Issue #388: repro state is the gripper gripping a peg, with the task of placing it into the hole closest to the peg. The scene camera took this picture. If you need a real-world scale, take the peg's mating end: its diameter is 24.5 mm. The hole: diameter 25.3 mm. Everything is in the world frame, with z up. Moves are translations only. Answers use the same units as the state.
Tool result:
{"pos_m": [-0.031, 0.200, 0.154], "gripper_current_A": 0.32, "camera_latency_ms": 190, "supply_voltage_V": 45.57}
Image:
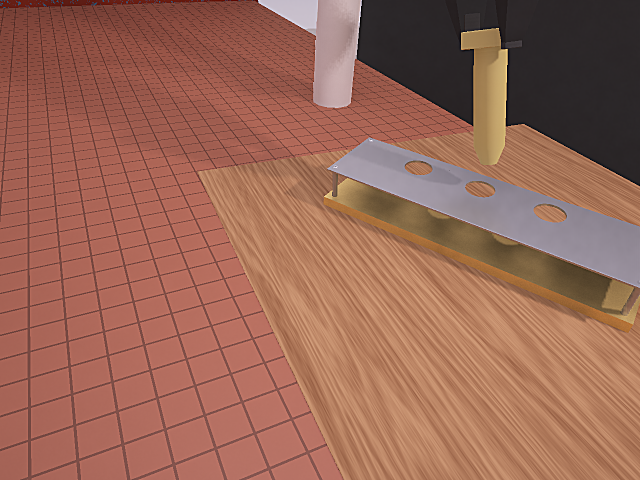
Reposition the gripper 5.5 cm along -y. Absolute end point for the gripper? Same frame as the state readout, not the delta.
[-0.031, 0.145, 0.154]
